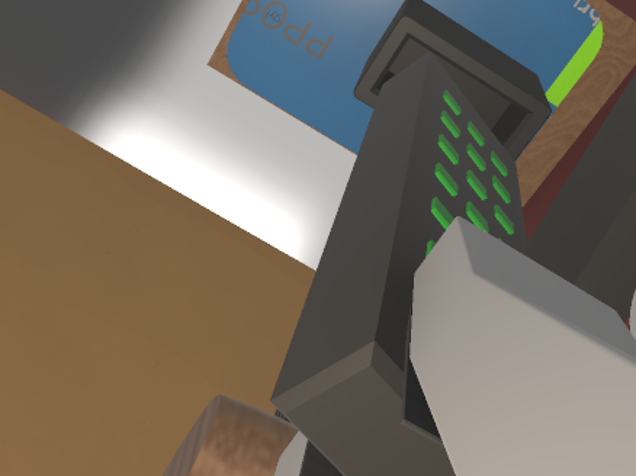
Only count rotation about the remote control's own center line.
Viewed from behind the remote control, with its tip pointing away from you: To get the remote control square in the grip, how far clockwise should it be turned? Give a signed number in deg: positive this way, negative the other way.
-20
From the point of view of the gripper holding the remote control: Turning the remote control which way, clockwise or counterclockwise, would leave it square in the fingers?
Counterclockwise
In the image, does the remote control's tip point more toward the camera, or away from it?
Away
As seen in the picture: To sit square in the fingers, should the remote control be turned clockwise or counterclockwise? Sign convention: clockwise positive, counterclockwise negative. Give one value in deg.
-20
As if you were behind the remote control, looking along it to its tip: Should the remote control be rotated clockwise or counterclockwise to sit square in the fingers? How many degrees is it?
20° counterclockwise
